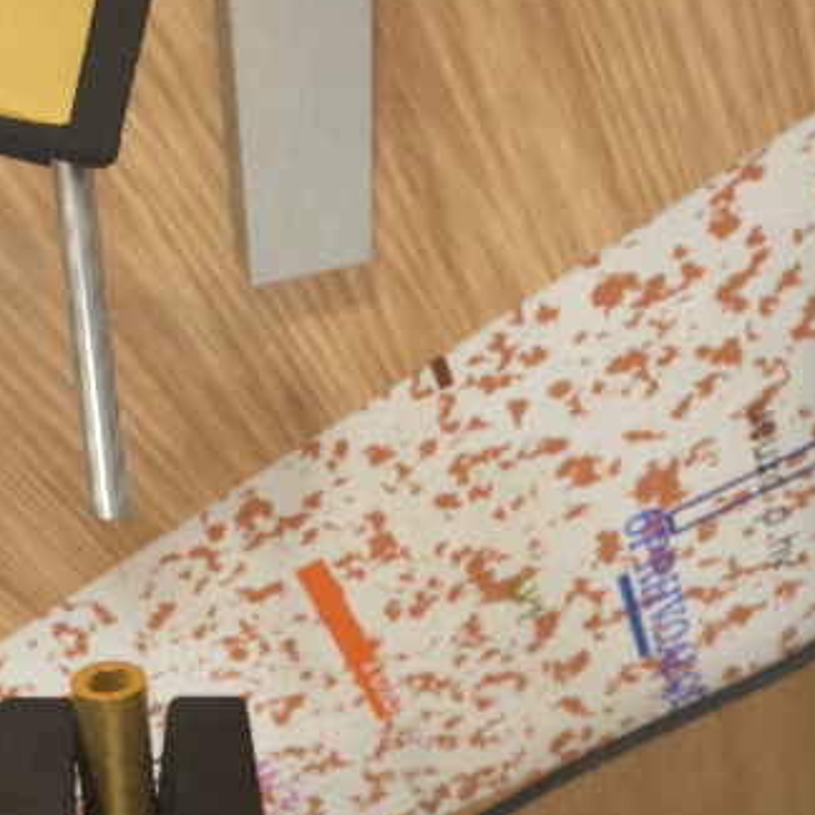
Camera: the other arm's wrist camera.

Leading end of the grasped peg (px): (109, 512)
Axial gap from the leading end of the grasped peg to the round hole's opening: 18.8 mm
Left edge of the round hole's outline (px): (84, 681)
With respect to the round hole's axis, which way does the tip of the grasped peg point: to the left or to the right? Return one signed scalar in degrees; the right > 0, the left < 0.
1
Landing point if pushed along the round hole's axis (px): (124, 685)
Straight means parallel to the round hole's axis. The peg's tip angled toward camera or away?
toward
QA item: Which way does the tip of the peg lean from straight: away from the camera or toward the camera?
The tip leans 6° toward the camera.
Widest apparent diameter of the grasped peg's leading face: 42 px
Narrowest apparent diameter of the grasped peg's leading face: 10 px
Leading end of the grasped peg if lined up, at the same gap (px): (92, 508)
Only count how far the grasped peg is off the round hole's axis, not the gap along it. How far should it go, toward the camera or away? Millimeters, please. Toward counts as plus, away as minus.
-1.6 mm
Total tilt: 6 degrees
